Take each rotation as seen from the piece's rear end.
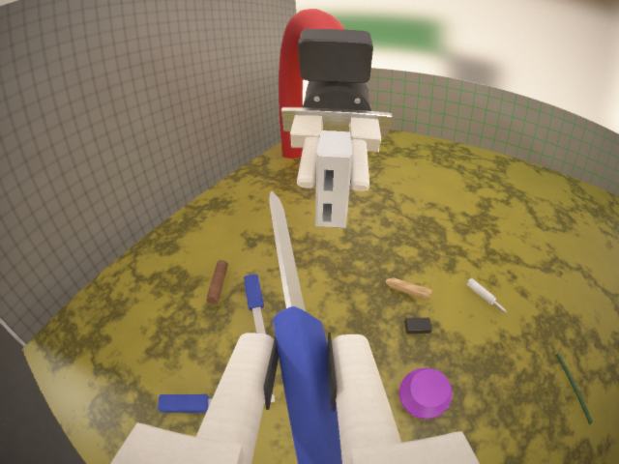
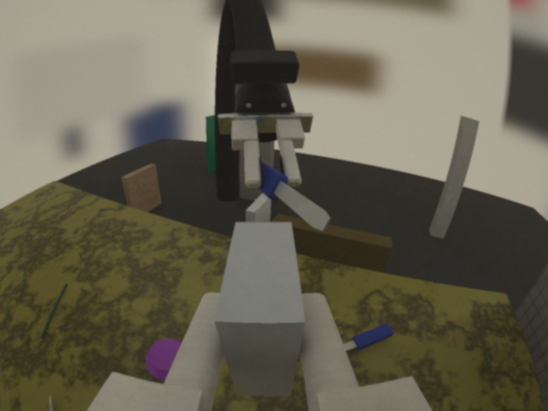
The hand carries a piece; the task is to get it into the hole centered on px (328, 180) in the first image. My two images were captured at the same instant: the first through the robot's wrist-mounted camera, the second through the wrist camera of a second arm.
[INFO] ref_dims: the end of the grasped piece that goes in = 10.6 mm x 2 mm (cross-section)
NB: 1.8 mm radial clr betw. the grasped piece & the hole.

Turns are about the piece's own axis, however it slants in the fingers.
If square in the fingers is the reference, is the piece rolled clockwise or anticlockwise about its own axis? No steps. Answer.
Anticlockwise
